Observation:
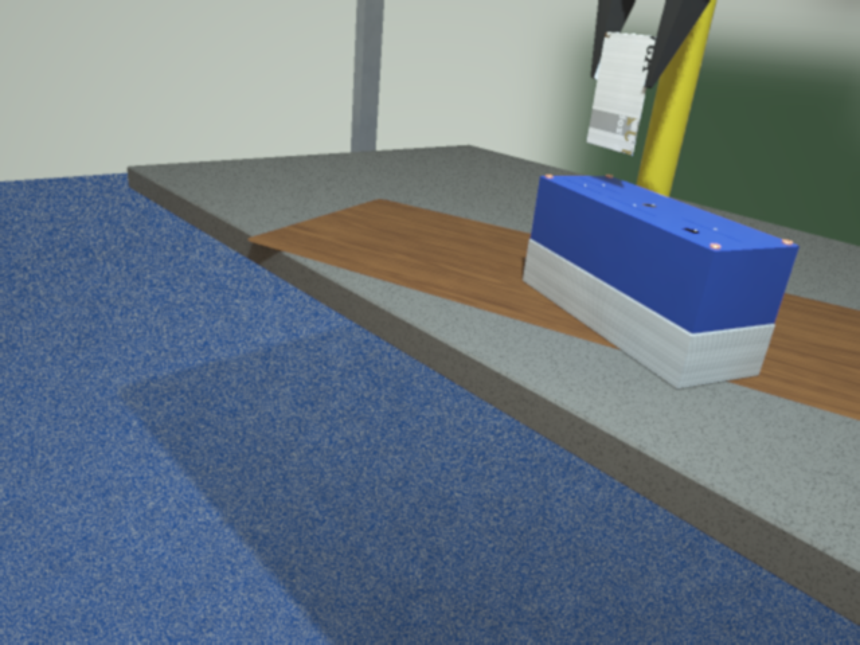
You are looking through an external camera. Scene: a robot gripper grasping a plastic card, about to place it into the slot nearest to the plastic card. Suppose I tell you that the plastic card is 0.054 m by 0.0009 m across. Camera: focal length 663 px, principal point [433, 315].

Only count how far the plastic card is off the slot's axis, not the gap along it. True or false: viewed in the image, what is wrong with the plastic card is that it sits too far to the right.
True
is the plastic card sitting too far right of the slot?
yes
